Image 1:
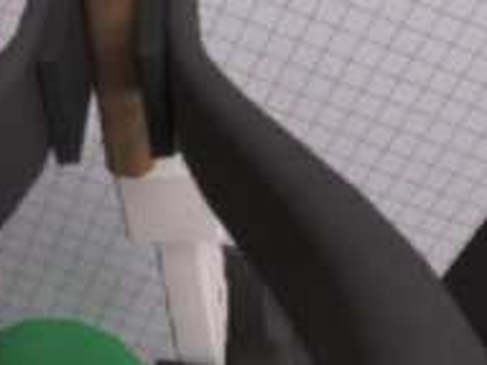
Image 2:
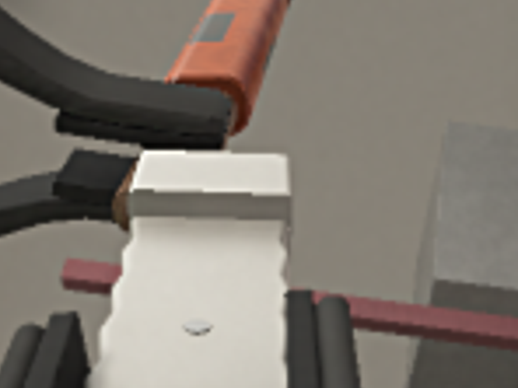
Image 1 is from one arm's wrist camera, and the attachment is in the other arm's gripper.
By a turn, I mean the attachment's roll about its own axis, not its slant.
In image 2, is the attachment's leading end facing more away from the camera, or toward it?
away

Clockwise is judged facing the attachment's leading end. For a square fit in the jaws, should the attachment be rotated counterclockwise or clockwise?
clockwise

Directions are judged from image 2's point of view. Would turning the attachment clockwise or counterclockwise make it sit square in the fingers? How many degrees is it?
8 degrees counterclockwise

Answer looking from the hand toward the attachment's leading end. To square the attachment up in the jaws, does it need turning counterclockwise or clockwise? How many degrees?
8 degrees counterclockwise

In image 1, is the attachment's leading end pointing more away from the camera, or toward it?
toward
